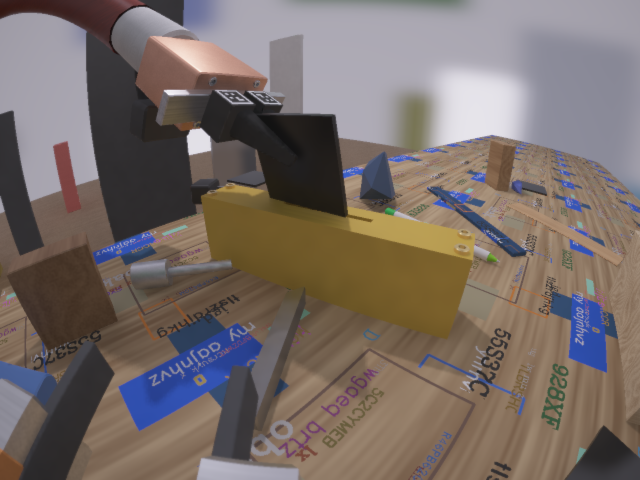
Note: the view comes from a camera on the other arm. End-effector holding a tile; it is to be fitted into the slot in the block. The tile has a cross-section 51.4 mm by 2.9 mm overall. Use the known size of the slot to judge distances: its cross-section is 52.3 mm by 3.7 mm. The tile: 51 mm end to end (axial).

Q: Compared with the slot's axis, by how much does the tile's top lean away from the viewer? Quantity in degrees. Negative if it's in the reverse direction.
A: -11

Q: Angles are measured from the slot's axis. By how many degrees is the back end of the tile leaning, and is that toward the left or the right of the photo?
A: 9°, toward the left.

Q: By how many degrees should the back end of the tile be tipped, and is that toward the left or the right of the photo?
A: 9°, toward the right.

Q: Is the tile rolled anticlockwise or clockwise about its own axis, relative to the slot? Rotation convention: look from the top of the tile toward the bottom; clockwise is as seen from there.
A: Clockwise

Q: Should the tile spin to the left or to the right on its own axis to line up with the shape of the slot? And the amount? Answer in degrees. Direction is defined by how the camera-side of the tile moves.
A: Right, 7 degrees

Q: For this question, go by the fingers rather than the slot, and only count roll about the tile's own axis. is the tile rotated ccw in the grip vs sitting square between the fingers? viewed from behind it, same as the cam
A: no

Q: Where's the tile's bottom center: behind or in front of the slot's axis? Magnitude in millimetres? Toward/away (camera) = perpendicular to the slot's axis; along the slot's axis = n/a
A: Behind, 5.7 mm

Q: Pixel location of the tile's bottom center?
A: (305, 205)

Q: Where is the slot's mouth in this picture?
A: (324, 210)

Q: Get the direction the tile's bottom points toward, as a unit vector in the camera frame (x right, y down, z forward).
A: [0.14, 0.79, 0.59]

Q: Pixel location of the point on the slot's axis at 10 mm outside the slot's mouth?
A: (324, 192)

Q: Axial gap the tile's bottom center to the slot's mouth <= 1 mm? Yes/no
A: Yes

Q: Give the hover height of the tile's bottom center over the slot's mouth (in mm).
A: 0.7 mm

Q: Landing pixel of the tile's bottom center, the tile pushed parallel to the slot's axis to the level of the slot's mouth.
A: (305, 206)
